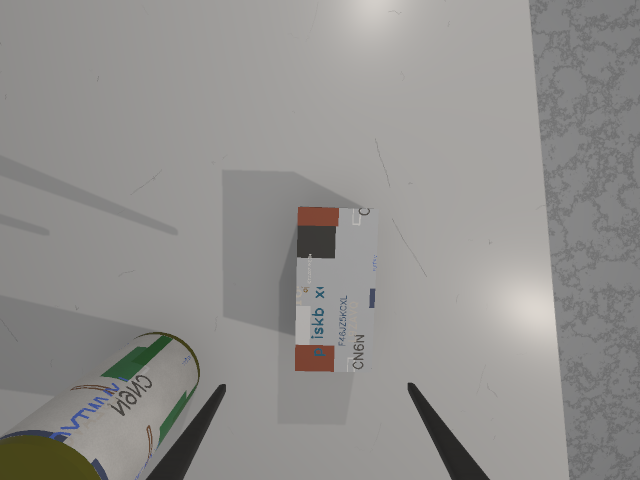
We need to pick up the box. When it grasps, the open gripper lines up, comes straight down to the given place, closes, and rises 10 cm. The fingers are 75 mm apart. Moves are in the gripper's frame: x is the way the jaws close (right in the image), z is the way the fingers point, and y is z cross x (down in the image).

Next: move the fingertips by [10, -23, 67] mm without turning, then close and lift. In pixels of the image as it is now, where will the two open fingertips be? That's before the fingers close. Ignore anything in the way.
[270, 290] and [393, 290]

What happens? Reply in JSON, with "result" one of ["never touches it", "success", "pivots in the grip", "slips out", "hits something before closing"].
{"result": "never touches it"}
